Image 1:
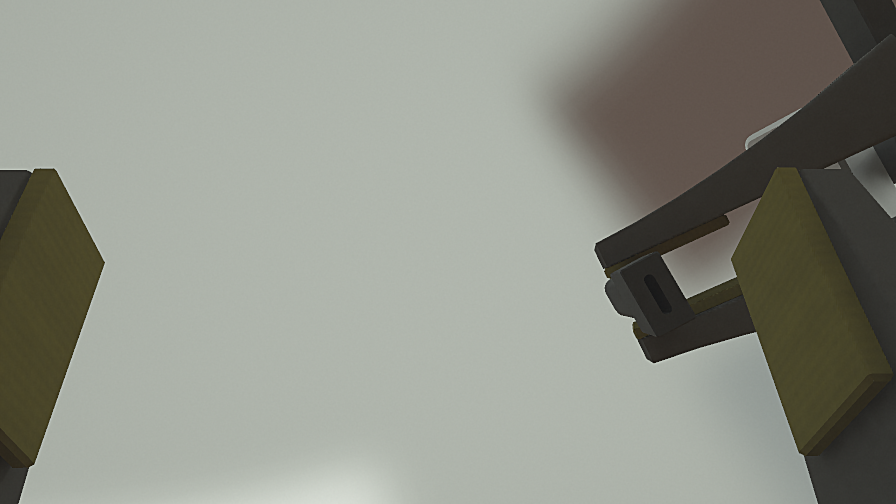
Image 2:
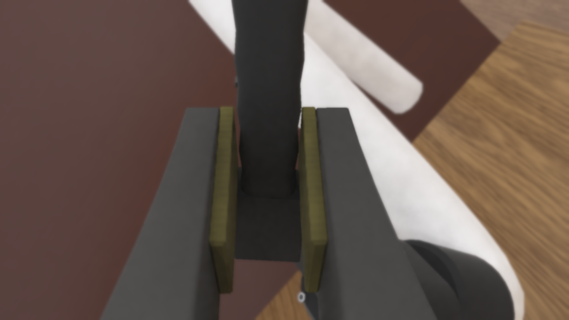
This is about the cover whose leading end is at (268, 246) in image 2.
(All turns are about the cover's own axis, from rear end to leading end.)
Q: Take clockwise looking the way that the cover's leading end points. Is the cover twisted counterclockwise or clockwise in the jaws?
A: clockwise
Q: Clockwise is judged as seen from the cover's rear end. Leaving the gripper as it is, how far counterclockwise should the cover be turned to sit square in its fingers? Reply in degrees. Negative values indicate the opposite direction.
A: +4.0
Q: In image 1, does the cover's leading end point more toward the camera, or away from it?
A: toward
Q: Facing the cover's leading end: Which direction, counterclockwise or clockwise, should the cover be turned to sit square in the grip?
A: clockwise
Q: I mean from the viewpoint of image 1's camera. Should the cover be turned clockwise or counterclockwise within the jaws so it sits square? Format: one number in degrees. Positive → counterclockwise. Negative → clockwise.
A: -4.0
